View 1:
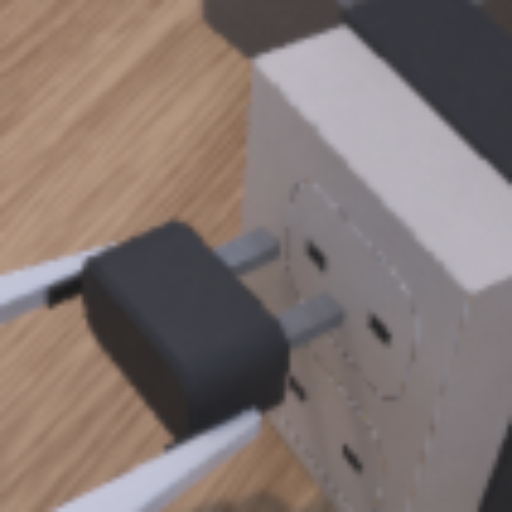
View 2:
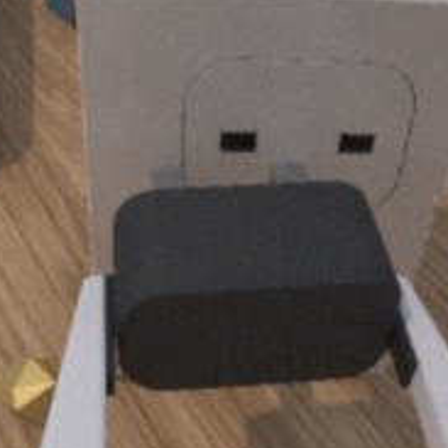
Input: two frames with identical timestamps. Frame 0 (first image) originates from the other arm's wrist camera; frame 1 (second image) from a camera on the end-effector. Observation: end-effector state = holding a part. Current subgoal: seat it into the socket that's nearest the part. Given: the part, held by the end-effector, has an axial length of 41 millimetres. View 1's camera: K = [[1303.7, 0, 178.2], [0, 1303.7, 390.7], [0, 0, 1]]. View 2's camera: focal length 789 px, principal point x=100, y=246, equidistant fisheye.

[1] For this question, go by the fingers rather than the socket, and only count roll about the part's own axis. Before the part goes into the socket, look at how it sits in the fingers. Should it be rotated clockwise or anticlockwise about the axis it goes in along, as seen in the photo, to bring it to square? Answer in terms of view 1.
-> It should be rotated clockwise.

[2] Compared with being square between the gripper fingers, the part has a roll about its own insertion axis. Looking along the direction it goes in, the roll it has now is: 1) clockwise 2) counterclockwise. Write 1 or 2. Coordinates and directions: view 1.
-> 2

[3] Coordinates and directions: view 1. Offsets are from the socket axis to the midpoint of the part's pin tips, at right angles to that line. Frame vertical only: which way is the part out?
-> Toward the top

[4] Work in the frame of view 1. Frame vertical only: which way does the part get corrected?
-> Toward the bottom

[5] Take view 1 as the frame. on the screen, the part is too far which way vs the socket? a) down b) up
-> b

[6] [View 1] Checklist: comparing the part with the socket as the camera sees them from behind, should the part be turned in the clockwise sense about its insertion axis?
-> Yes

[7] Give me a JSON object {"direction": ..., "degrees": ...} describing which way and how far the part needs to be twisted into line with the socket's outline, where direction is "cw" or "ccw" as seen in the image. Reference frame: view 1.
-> {"direction": "cw", "degrees": 1.8}

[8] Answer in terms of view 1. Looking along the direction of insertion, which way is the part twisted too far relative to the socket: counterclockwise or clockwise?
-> counterclockwise

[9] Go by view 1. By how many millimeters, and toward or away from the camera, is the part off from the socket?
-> 12.3 mm away from the camera.

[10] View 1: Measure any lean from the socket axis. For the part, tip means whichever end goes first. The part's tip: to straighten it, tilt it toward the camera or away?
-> Toward, by 1.7°.

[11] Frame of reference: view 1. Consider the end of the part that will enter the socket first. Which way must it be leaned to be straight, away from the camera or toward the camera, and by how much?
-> Toward the camera, 1.7°

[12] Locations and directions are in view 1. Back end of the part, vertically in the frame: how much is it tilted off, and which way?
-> 2.4°, down

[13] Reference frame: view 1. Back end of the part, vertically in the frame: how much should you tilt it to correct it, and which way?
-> 2.4°, up
